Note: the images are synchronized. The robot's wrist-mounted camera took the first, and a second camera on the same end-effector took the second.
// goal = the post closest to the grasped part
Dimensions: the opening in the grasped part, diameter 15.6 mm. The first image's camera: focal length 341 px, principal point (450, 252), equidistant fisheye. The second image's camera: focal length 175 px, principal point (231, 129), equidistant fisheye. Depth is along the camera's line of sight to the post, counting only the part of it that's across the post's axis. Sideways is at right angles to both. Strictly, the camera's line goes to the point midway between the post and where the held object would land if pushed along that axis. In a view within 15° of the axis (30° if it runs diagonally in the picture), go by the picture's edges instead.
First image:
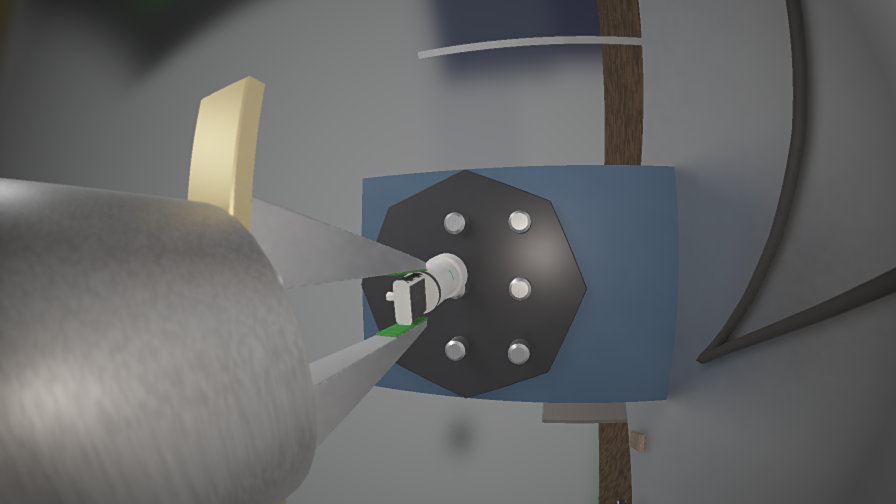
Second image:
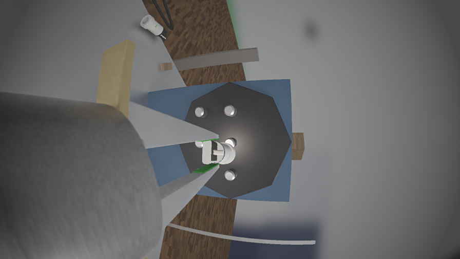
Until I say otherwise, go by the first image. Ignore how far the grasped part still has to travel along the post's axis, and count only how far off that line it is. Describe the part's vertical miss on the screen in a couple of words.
Too far up
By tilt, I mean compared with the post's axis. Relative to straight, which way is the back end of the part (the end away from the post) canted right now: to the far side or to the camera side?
Far side
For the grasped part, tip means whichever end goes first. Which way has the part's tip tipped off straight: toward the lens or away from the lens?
Toward the lens, by 5°.
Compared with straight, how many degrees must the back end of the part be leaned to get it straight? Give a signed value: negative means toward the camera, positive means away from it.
-5°
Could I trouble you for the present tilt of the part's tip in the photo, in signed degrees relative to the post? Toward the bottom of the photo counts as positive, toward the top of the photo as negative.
-7°
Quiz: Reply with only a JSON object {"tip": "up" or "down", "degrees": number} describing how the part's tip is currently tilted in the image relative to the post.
{"tip": "up", "degrees": 7}
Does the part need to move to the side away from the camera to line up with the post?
Yes
